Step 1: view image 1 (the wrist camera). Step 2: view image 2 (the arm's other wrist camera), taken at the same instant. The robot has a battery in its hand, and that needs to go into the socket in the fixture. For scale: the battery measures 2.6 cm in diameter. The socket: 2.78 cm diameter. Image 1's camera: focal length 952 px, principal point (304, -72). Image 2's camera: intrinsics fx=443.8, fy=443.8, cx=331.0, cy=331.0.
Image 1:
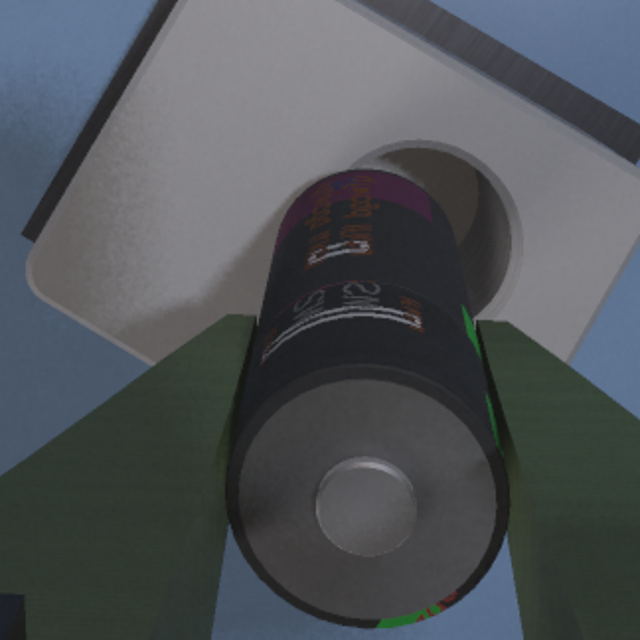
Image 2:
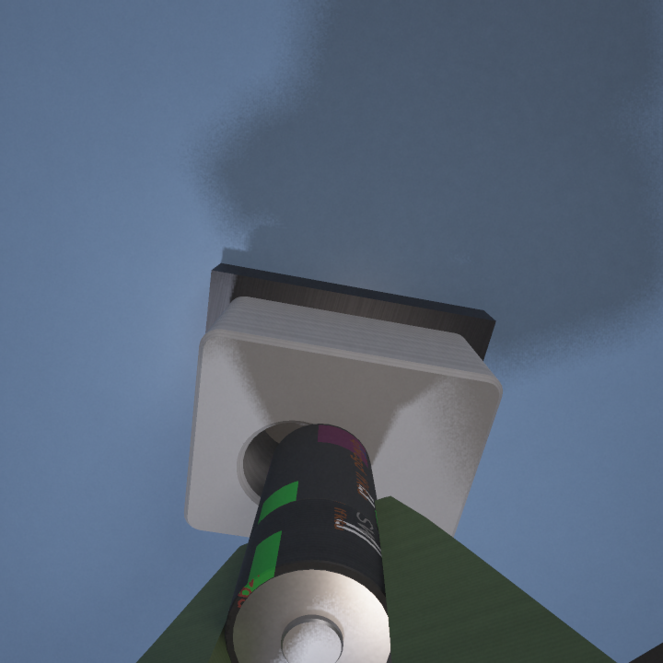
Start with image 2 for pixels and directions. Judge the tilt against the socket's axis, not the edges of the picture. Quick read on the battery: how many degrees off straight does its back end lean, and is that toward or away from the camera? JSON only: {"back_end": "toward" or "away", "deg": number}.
{"back_end": "toward", "deg": 8.1}
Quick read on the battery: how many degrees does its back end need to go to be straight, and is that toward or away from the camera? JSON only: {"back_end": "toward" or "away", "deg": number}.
{"back_end": "away", "deg": 8.1}
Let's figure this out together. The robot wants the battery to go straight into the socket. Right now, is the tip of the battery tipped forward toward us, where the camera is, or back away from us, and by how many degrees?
Back away from us, 8.1 degrees.
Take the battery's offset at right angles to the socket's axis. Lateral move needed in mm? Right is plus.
-7.1 mm
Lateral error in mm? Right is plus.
7.1 mm
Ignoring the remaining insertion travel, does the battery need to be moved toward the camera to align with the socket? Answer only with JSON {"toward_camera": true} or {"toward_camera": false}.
{"toward_camera": false}
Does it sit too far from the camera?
No.
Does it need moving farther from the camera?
Yes.
